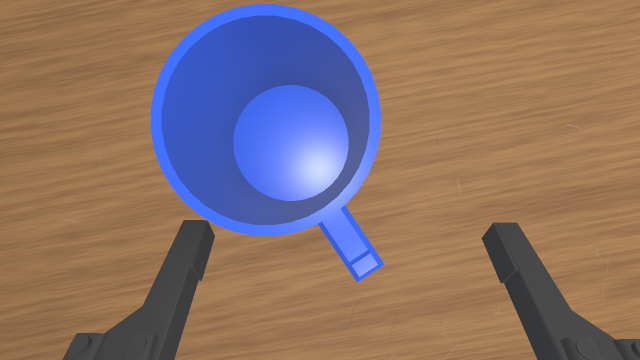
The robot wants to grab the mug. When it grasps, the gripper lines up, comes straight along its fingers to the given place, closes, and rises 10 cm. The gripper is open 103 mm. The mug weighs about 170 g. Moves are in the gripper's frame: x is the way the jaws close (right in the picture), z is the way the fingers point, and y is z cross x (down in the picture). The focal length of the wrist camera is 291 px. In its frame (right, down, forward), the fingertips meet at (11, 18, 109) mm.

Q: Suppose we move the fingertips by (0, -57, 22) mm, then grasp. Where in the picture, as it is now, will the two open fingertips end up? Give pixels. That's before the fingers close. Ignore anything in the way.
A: (177, 50) and (543, 51)

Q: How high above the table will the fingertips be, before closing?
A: 85 mm

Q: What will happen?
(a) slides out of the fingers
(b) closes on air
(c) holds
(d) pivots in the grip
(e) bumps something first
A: b
